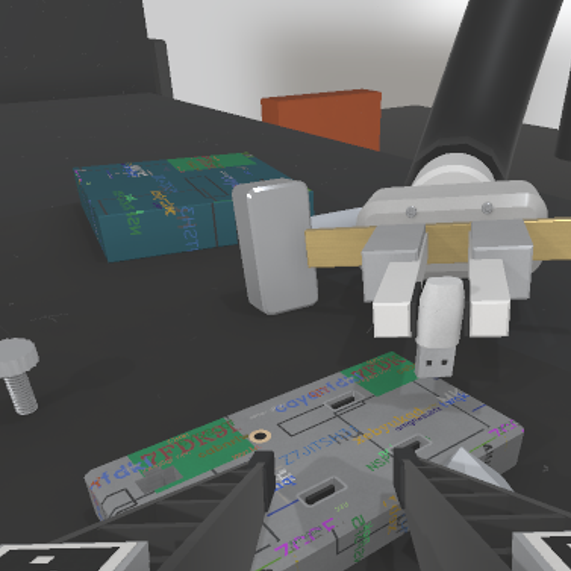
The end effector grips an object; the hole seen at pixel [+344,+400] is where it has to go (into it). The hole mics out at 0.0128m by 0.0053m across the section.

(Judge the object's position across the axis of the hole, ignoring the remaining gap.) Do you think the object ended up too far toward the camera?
No
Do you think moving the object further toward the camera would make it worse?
No
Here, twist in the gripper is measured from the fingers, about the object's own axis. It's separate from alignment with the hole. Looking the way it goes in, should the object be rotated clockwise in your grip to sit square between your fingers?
Yes
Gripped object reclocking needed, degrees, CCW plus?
-18°
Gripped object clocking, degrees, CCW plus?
+18°
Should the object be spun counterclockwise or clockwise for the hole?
Counterclockwise
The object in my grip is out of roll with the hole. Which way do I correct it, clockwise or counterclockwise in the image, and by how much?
Counterclockwise, by 30°.
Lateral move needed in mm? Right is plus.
-29.7 mm
